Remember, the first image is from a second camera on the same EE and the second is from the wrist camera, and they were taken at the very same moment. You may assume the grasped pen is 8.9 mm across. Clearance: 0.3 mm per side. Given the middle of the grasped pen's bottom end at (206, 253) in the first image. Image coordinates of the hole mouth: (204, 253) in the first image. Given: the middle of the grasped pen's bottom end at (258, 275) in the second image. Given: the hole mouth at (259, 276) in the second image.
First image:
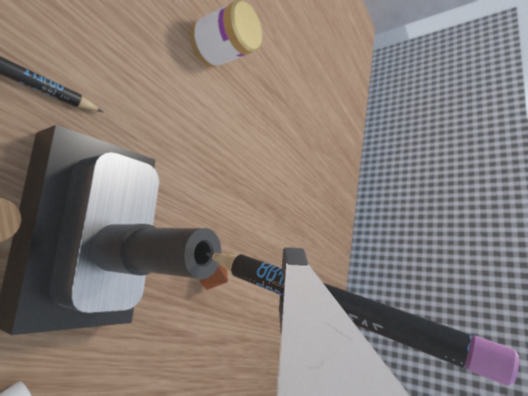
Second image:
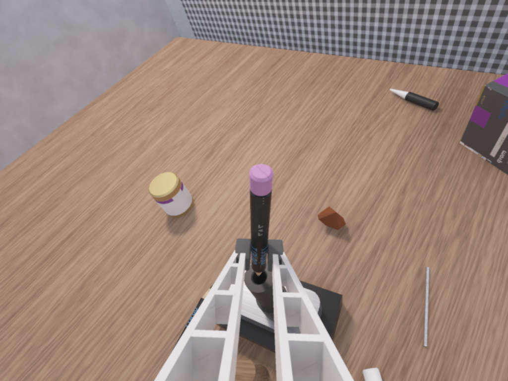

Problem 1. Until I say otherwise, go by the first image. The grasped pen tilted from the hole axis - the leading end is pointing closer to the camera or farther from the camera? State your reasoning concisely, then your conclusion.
If it were straight, the grasped pen would be seen about 45° from end-on
It's seen about 51° from end-on
Its back end leans 51 - 45 = 6° farther from the camera, so its leading end points closer to the camera
Answer: Closer
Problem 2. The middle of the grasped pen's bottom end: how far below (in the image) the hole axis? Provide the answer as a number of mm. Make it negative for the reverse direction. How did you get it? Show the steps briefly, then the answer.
Leading end at (206, 253), hole at (204, 253)
Gap along the axis ≈ 1.6 mm
Pushed straight in, it lands at (204, 253)
Its miss has a component of 0.0 px down in the image
Scale that way ≈ 2.47 px/mm
Offset = 0.0 / 2.47 = 0.0 mm
Answer: 0.0
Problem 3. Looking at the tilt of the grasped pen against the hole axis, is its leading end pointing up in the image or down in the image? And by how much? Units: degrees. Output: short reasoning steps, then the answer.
Leading end at (206, 253)
50 mm back along its center line: (318, 295)
If it were straight, that would be at (317, 260)
The difference has a component of 35.3 px down in the image
At about 3.15 px/mm, that's 35.3 / 3.15 = 11.2 mm
Its back end leans asin(11.2 / 50) = 13° that way, so its leading end points up in the image
Answer: Up, 13°
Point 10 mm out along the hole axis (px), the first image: (222, 254)
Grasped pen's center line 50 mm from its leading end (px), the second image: (259, 239)
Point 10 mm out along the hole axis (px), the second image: (255, 270)
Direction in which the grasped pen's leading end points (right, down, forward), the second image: [0.00, 0.61, 0.79]
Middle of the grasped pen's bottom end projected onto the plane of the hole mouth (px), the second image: (259, 276)
